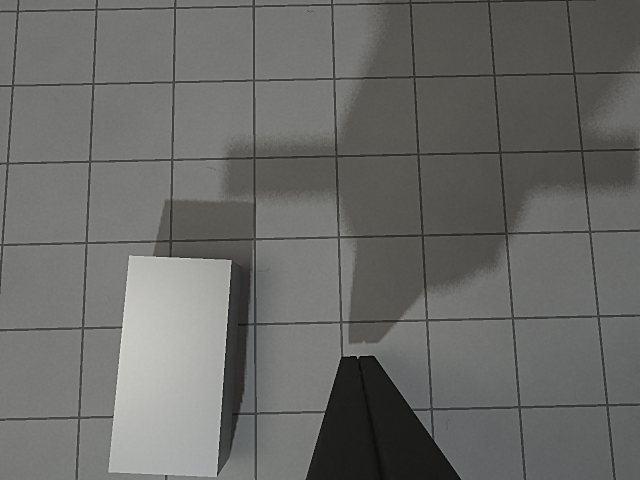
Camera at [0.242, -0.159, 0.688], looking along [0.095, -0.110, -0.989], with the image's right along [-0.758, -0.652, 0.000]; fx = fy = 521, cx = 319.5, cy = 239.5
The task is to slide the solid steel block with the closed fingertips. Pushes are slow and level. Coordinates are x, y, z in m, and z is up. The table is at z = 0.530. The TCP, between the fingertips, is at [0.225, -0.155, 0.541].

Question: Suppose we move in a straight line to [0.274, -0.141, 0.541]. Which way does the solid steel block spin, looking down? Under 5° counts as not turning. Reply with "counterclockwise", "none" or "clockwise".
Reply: counterclockwise

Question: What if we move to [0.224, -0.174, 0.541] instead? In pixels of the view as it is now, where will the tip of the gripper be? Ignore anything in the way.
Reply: [403, 319]
